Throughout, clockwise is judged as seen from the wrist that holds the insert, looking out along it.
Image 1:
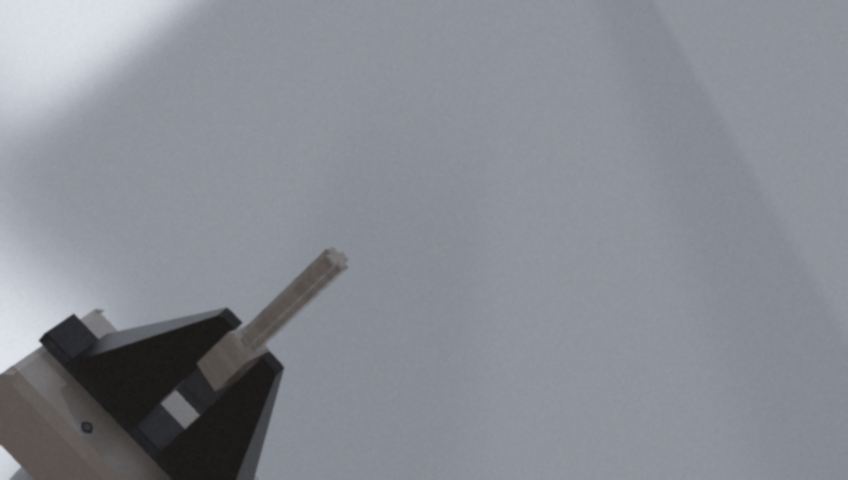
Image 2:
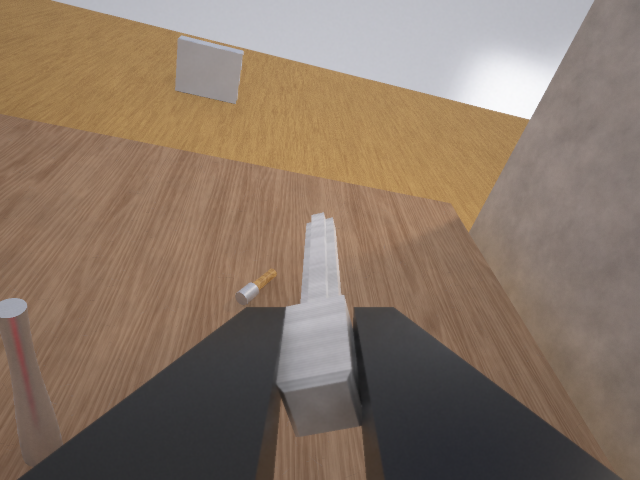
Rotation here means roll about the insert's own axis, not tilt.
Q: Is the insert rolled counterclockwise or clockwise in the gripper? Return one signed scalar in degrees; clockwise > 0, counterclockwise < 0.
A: -14
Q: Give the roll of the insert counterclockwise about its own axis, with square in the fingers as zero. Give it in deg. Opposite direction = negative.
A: 14
